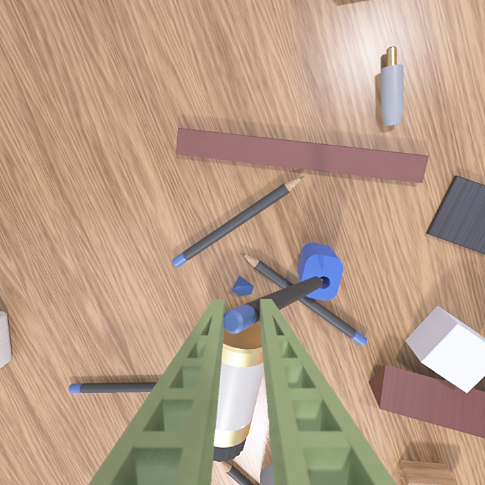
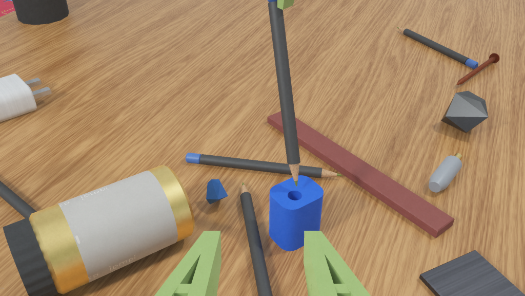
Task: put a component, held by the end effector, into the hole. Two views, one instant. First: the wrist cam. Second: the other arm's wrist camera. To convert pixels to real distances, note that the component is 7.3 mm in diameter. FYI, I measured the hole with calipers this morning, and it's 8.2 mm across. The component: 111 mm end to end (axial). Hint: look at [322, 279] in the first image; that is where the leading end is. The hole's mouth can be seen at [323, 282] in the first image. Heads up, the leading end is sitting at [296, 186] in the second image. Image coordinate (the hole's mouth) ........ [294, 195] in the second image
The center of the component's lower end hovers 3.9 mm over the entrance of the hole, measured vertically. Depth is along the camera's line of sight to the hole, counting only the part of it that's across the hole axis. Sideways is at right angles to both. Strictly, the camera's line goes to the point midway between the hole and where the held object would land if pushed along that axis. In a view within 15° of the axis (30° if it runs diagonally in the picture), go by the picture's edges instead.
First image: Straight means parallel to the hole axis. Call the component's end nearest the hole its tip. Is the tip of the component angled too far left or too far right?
Too far right
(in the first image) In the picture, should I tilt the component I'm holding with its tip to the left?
Yes
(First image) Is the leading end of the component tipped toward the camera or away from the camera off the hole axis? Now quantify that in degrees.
Away, 19 deg
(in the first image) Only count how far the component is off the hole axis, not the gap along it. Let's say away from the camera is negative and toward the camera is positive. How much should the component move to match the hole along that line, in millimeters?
-3.5 mm
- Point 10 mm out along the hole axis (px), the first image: [325, 288]
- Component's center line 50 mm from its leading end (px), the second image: [286, 97]
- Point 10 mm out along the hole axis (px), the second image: [295, 181]
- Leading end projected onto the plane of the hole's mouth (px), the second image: [296, 191]
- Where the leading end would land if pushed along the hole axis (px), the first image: [321, 277]
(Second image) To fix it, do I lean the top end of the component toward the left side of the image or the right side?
Right side
